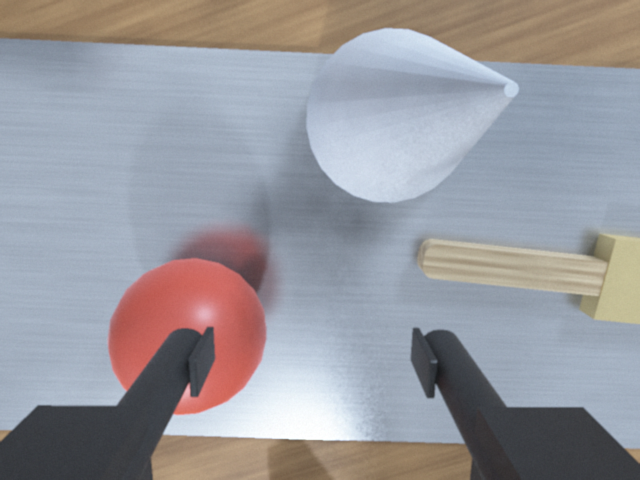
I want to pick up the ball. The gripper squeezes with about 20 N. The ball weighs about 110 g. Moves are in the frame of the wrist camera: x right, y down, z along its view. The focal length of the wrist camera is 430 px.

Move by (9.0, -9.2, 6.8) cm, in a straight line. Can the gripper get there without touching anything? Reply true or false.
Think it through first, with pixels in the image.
Path of the gripper's tip: (313, 343) to (499, 122)
Height above the table: 8.9 cm to 0.2 cm
After 8.8 cm, a finger hits the plastic cone at (365, 176).
Answer: false
